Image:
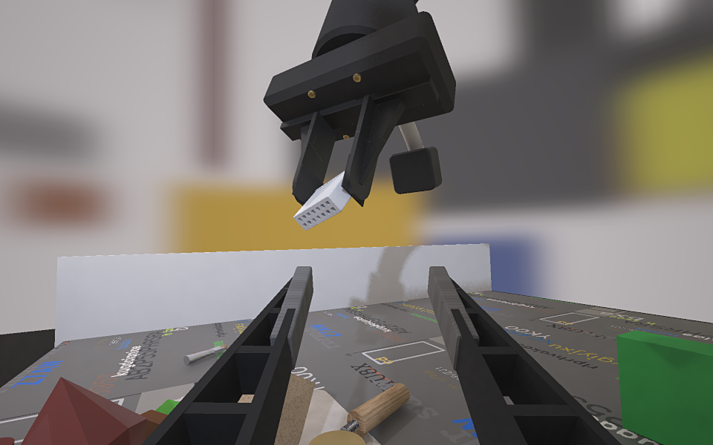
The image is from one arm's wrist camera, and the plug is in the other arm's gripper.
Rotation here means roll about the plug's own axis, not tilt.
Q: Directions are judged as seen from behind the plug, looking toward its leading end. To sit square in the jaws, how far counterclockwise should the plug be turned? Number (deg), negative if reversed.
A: 19.0
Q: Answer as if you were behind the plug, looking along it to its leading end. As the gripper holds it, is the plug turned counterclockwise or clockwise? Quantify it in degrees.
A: clockwise, 19.0°
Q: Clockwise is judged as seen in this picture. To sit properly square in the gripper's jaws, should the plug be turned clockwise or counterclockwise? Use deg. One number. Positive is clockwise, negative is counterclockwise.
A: 19.0
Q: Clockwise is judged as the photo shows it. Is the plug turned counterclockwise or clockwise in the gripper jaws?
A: counterclockwise
